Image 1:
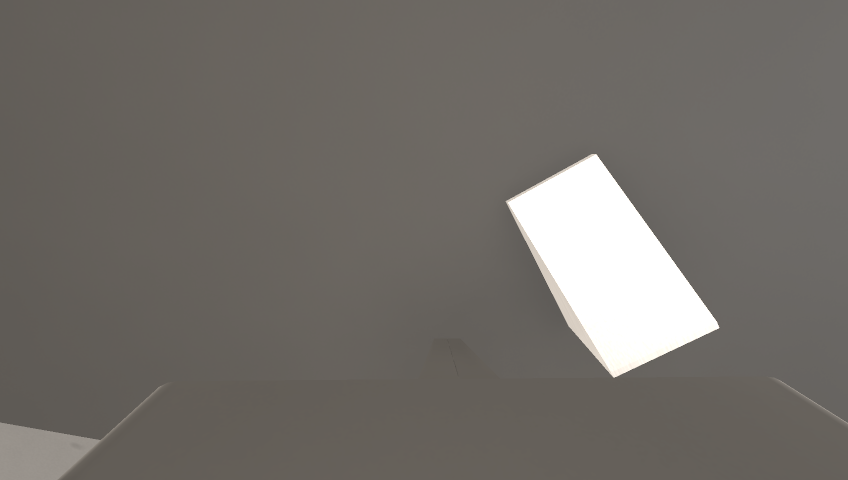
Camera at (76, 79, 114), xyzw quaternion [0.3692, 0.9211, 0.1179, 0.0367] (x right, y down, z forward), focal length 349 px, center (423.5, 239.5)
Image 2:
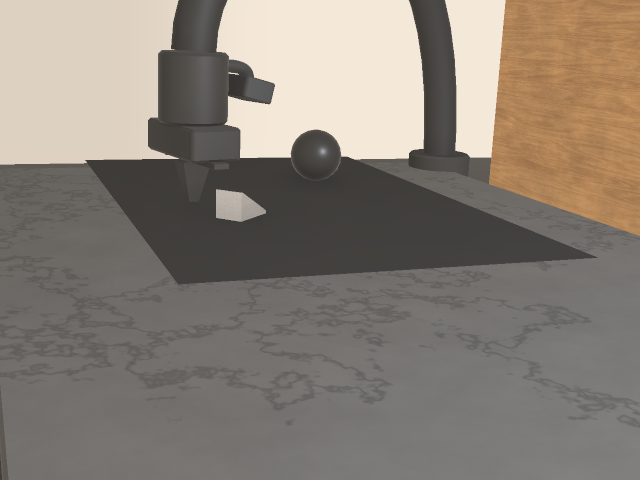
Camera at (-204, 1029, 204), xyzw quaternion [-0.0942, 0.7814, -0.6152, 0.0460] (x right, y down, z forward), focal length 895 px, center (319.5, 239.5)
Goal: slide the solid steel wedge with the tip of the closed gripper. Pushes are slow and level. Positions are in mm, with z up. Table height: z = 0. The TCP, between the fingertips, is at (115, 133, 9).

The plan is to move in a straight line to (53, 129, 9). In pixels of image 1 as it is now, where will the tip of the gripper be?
(584, 219)

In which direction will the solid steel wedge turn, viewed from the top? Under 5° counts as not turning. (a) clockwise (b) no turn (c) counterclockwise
a

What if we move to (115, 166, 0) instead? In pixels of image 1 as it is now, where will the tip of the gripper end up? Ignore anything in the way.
(504, 395)
